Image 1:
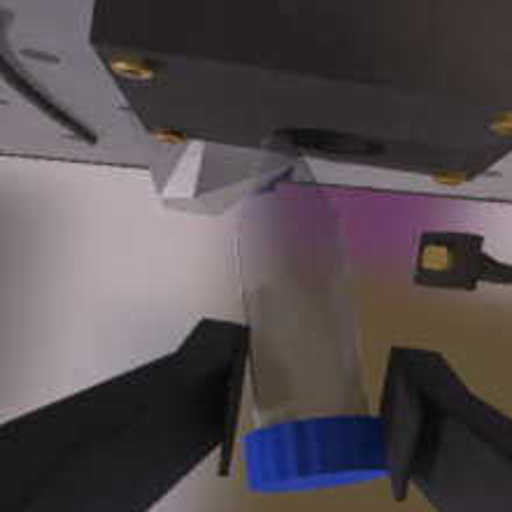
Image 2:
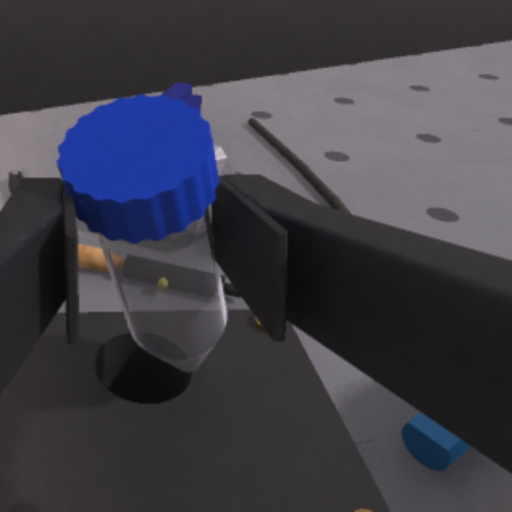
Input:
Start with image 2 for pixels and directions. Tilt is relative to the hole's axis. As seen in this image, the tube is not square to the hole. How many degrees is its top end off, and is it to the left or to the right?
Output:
11 degrees, to the left
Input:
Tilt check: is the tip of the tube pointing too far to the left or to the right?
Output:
right
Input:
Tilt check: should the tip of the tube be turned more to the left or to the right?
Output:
left
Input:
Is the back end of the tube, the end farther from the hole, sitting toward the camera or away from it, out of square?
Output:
Toward the camera
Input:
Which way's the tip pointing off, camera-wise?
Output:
Away from the camera.
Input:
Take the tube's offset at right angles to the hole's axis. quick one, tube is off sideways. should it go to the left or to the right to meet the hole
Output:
to the left
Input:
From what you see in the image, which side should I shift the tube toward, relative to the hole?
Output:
The left
